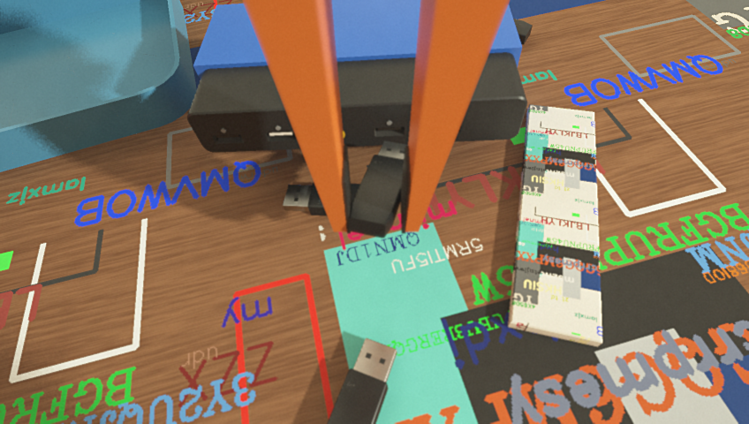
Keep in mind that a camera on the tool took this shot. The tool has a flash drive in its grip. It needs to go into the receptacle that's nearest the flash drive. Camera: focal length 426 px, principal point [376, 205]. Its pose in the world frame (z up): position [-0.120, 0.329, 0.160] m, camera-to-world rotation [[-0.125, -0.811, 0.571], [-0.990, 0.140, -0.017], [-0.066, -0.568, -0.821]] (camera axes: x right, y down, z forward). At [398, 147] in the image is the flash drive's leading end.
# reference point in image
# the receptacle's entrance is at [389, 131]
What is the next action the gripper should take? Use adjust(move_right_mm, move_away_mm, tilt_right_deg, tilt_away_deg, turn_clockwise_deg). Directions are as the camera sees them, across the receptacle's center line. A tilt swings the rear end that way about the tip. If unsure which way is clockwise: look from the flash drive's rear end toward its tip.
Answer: adjust(-3.3, 1.5, 14, 15, -4)

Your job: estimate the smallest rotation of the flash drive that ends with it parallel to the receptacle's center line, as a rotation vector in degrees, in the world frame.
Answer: [-2, -14, 14]

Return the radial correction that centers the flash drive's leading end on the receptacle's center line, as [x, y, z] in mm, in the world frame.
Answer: [0.4, 3.3, -1.4]

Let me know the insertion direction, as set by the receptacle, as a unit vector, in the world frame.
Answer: [0.99, -0.13, 0.00]

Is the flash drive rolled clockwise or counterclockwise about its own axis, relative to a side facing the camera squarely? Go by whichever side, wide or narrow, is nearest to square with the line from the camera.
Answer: counterclockwise

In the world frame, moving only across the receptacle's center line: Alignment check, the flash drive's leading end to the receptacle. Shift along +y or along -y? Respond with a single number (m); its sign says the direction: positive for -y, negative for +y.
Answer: -0.003
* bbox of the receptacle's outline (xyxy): [374, 126, 404, 136]
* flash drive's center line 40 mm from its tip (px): [372, 213]
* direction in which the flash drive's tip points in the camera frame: [0.25, -0.64, 0.72]
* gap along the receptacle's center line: 0.010 m
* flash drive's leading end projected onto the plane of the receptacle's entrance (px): [397, 128]
